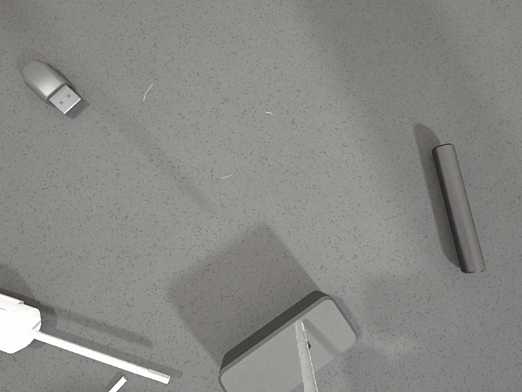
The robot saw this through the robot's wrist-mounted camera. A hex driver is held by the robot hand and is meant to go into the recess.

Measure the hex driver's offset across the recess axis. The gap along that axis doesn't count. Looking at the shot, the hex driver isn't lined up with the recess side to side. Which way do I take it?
Right
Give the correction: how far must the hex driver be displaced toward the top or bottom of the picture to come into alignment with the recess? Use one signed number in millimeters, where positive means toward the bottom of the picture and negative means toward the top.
+11.0 mm
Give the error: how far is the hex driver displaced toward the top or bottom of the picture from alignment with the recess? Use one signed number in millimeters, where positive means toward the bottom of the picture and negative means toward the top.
-11.0 mm
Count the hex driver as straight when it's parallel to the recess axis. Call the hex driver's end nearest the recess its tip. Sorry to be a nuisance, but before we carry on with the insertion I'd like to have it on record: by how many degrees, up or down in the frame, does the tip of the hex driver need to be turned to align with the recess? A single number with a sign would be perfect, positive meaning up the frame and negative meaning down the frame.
-11°
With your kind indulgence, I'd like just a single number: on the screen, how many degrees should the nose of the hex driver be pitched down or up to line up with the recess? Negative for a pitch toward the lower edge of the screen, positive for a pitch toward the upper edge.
-11°
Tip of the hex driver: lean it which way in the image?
Left
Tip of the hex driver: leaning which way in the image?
Right
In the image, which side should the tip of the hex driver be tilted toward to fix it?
Left
